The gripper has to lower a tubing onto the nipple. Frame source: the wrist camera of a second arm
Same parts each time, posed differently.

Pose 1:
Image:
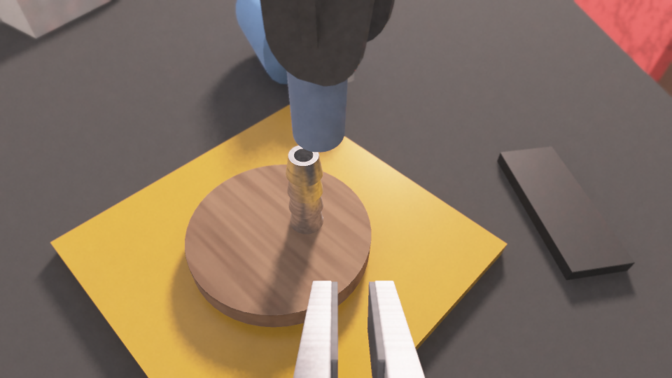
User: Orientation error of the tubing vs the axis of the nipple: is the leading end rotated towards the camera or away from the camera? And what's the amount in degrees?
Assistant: 9° away
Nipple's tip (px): (303, 155)
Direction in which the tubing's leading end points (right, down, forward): [-0.02, 0.54, 0.84]
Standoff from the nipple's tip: 9 mm

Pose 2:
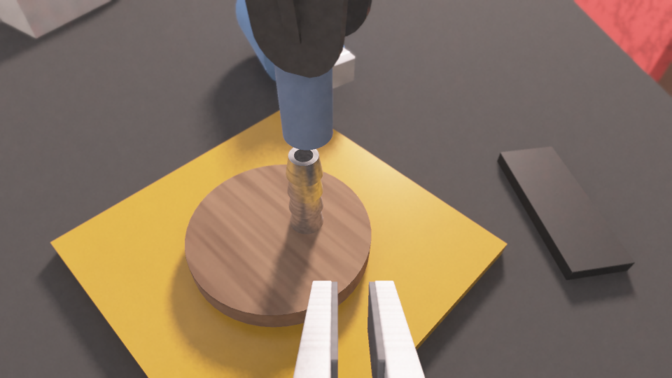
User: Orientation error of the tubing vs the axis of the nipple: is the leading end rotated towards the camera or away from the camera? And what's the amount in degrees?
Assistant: 2° away
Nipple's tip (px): (303, 155)
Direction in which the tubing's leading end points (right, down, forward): [0.00, 0.63, 0.77]
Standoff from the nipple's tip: 6 mm

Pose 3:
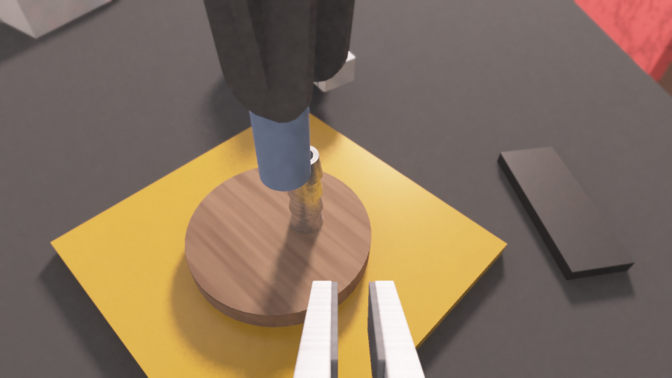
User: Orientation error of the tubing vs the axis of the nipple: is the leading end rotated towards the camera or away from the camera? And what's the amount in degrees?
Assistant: 0°
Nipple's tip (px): (303, 155)
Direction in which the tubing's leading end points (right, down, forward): [-0.02, 0.67, 0.74]
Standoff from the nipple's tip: 0 mm

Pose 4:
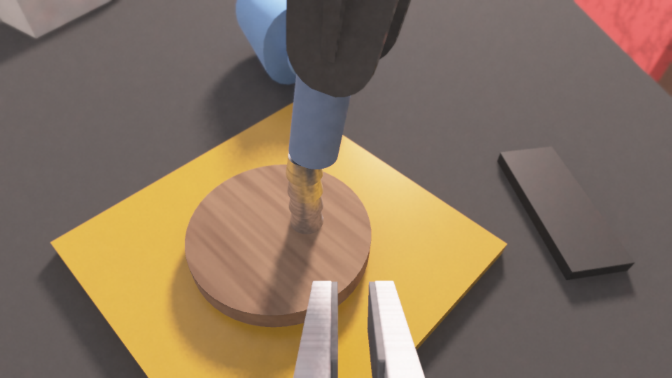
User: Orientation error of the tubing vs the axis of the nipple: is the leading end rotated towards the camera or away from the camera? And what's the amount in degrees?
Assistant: 1° towards
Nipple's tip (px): (303, 155)
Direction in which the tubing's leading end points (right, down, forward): [-0.15, 0.68, 0.72]
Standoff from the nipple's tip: 1 mm

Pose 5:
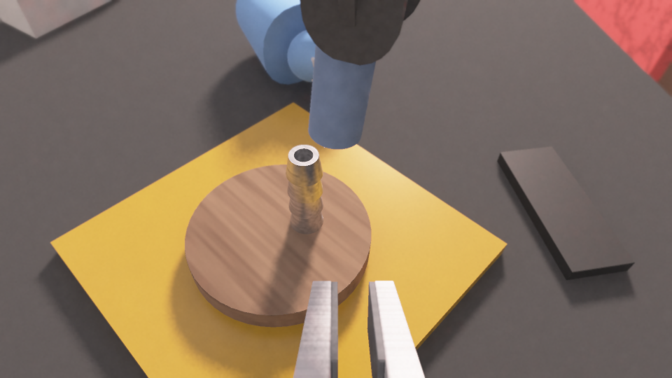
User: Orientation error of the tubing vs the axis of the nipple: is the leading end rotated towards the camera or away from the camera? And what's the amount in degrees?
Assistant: 2° towards
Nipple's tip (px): (303, 155)
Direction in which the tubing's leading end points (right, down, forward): [-0.11, 0.69, 0.71]
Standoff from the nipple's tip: 11 mm
